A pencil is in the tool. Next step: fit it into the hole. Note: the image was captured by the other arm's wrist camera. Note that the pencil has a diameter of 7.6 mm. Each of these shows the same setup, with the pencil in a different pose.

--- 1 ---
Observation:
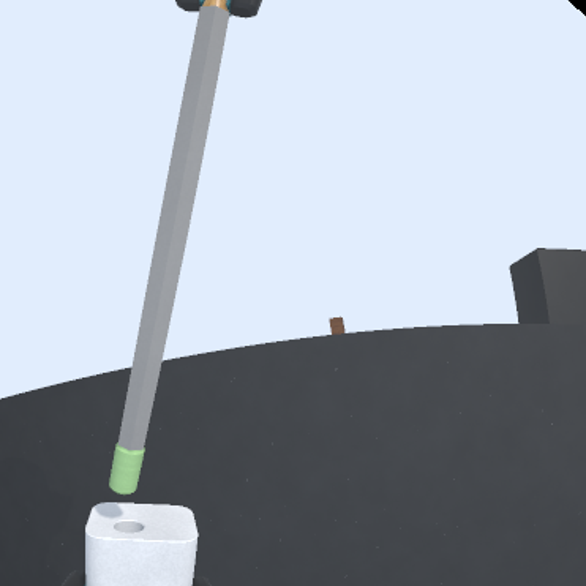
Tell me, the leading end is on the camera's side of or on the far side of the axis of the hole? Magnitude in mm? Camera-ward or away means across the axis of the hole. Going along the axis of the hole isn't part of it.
far side, 0.7 mm

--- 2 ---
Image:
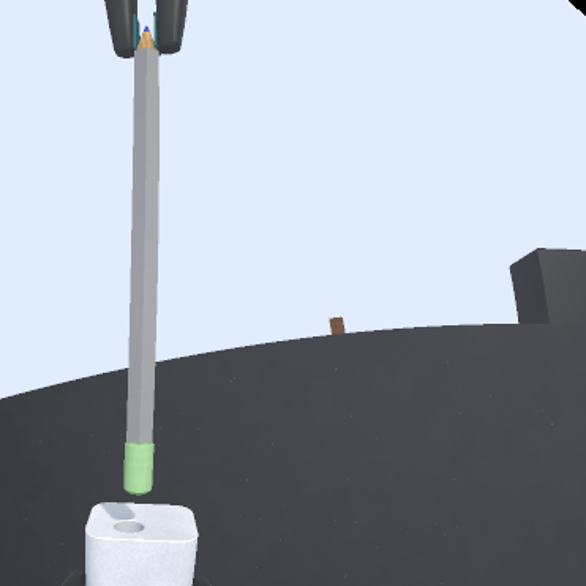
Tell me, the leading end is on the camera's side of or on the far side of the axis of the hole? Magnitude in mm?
camera's side, 2.1 mm

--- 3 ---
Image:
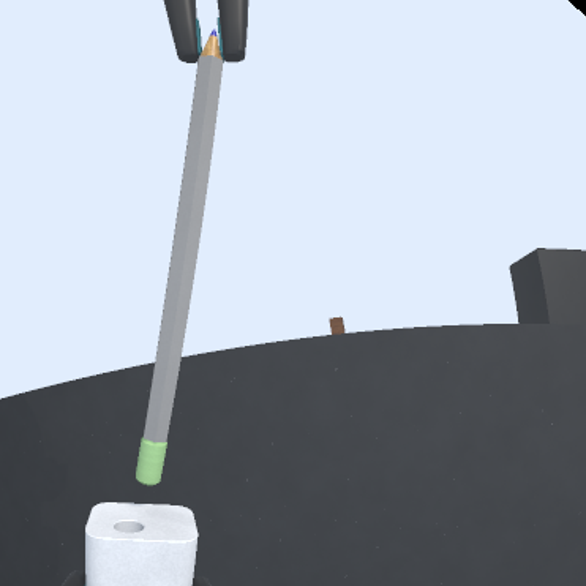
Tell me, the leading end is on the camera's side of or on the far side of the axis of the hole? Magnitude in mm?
far side, 12.0 mm

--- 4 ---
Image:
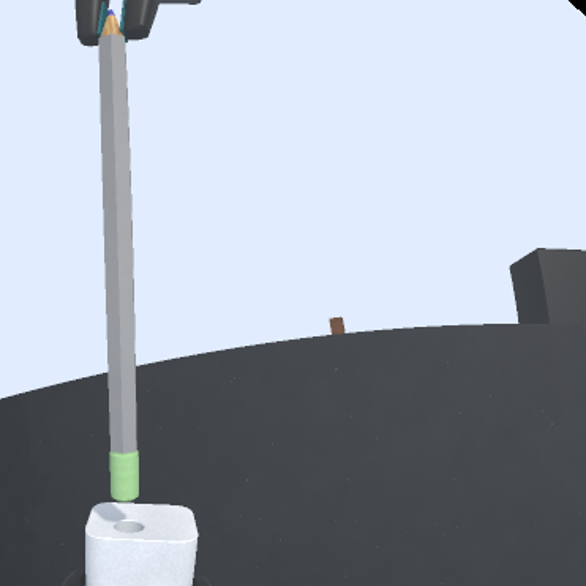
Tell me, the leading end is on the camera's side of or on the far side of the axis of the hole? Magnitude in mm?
camera's side, 1.2 mm

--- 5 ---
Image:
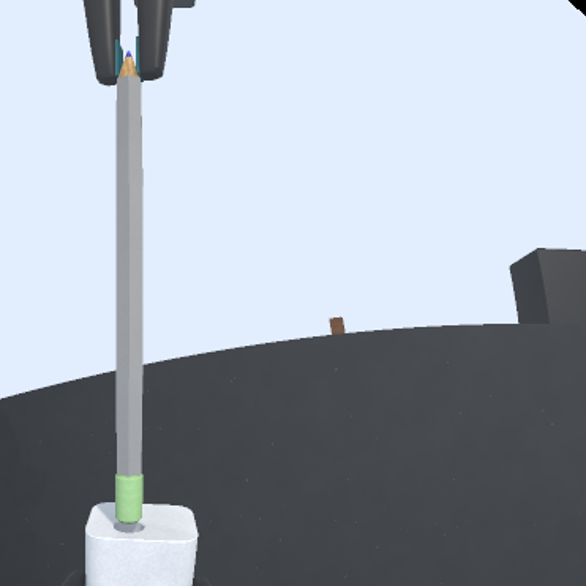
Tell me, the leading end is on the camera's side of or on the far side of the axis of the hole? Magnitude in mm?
0.0 mm

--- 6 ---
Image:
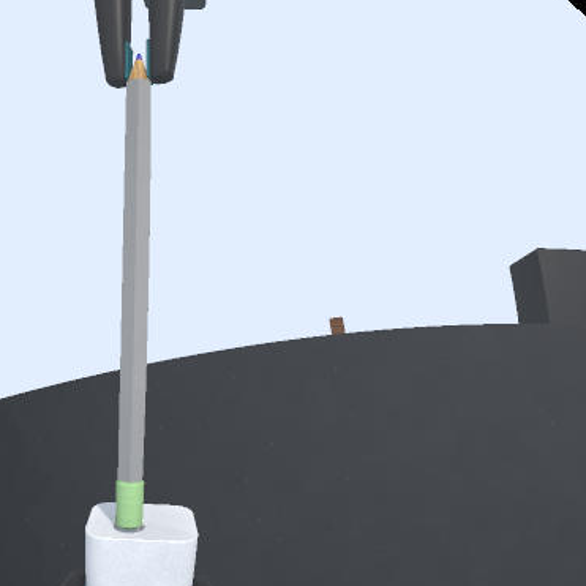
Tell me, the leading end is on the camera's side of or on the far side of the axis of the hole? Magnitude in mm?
0.0 mm

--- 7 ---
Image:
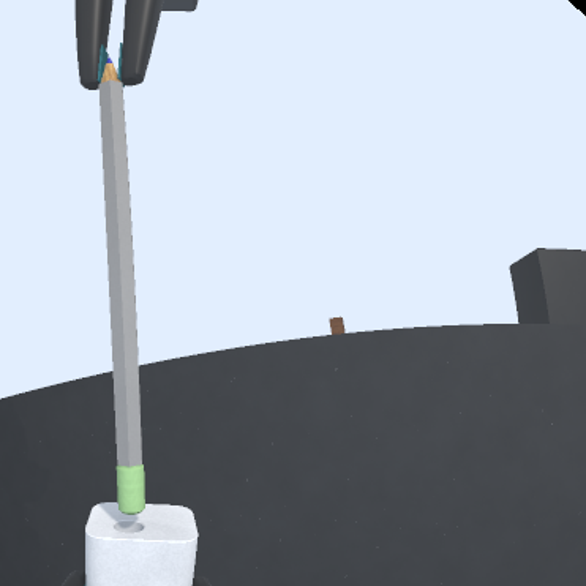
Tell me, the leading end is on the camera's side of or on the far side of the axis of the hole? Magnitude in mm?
far side, 1.7 mm

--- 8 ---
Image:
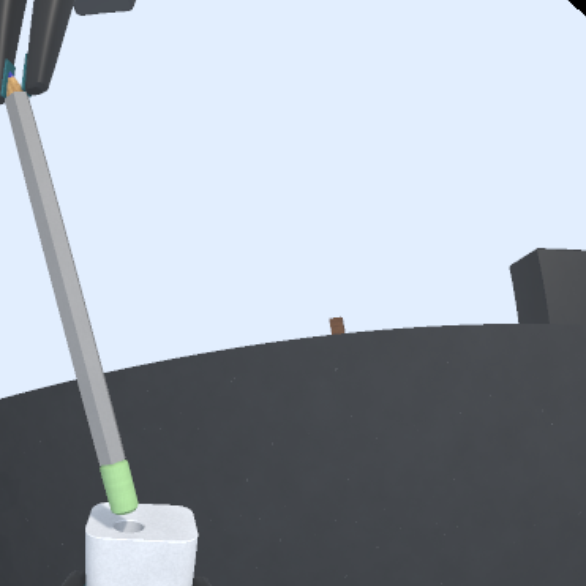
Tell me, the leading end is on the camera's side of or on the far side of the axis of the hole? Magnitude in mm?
camera's side, 4.1 mm
